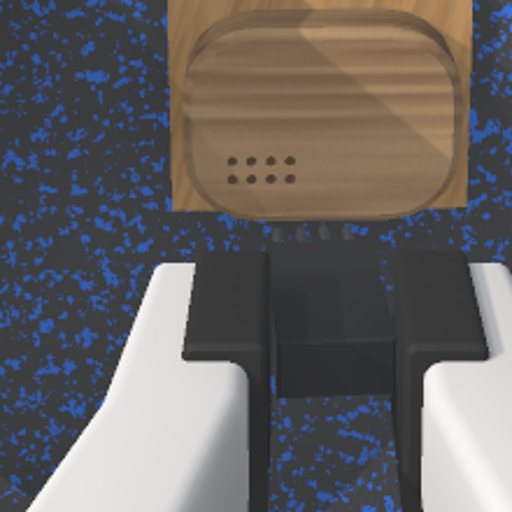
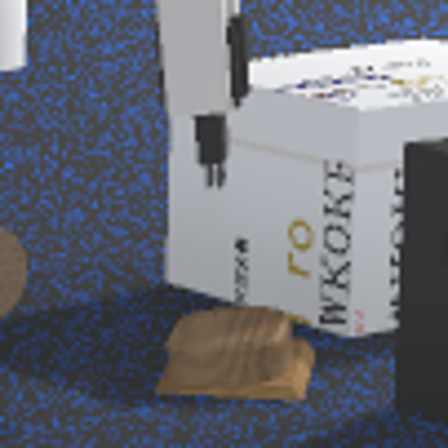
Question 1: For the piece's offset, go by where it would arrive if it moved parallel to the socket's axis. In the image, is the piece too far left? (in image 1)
No

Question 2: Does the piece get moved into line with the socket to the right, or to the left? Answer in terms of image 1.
left

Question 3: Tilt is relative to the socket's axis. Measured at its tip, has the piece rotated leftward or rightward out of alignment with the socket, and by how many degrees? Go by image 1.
Leftward, 3°

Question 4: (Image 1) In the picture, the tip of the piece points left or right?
left

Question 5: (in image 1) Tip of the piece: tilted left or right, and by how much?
Left by 3°

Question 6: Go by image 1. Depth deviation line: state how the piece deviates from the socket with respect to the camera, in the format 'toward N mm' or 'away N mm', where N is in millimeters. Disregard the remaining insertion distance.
toward 5 mm
